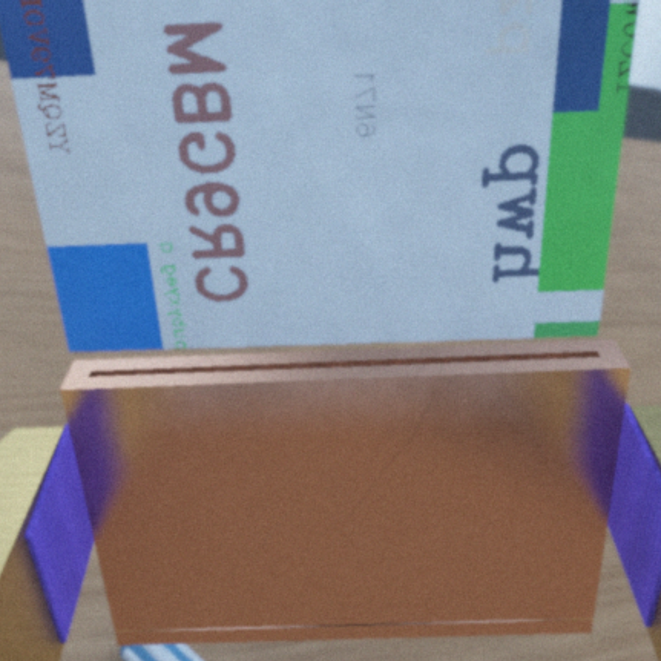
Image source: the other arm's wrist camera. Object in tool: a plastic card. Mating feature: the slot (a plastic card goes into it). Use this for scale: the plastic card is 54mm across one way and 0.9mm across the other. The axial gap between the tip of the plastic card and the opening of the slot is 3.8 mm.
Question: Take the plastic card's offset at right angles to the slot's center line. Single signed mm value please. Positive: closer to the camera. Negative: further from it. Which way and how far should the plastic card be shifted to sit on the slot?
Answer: -2.2
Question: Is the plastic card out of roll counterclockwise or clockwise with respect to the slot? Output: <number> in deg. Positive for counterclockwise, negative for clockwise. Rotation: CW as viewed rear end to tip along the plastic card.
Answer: -1
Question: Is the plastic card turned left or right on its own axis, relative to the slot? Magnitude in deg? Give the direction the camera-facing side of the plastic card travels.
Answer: Left, 1°
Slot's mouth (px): (341, 364)
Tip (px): (329, 343)
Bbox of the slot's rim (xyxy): [96, 351, 591, 376]
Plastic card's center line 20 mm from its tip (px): (320, 151)
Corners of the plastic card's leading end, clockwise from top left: (84, 348), (581, 333), (583, 337), (82, 352)
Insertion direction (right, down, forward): [0.05, 0.86, 0.50]
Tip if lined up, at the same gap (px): (340, 332)
